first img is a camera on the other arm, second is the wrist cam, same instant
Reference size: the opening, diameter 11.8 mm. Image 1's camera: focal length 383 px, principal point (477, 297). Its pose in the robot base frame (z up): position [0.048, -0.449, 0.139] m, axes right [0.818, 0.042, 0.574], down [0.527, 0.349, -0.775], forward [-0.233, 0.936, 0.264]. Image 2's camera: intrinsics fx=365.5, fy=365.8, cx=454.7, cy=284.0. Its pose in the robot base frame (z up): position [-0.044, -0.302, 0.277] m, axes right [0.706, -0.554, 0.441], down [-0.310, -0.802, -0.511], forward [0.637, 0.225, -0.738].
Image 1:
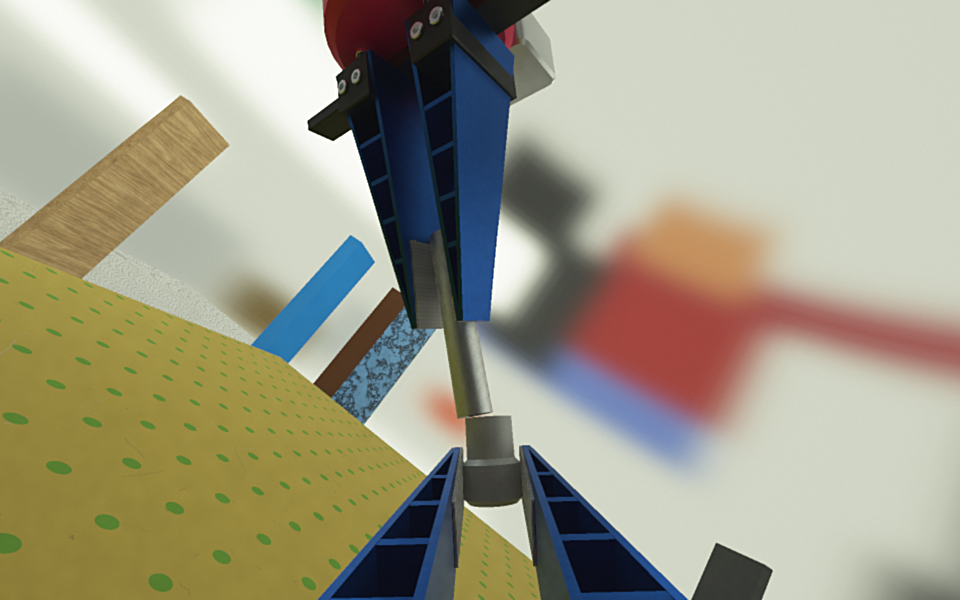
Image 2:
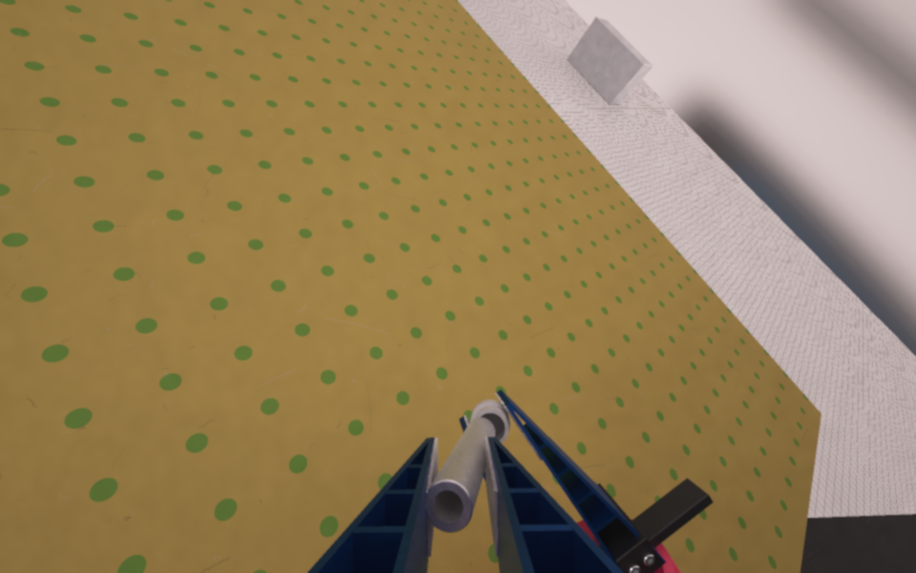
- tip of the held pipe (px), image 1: (475, 415)
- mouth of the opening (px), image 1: (488, 417)
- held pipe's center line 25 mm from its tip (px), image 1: (462, 339)
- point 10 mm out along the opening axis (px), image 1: (486, 384)
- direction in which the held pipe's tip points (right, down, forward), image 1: [0.18, 0.92, -0.34]
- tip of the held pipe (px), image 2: (481, 432)
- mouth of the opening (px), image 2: (490, 428)
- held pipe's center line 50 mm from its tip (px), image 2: (459, 480)
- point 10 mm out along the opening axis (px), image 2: (490, 432)
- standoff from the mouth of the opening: 1 mm
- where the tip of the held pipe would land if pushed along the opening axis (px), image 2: (481, 431)
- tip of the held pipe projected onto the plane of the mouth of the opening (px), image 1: (475, 418)
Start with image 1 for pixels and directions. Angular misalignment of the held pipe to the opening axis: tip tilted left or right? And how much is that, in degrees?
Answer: right, 7°
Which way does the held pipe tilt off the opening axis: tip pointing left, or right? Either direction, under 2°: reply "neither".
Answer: right
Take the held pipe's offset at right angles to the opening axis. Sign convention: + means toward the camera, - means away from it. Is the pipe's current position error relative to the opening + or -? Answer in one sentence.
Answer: The error is -.
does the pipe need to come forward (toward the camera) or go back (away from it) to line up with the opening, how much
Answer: forward, 1 mm
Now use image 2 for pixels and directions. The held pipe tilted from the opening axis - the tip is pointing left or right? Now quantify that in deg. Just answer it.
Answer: right, 6°
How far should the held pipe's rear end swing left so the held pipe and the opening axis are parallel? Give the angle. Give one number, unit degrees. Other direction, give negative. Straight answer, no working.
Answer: -6
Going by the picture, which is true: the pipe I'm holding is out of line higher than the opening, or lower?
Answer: lower
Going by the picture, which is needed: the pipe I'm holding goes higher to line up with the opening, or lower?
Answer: higher
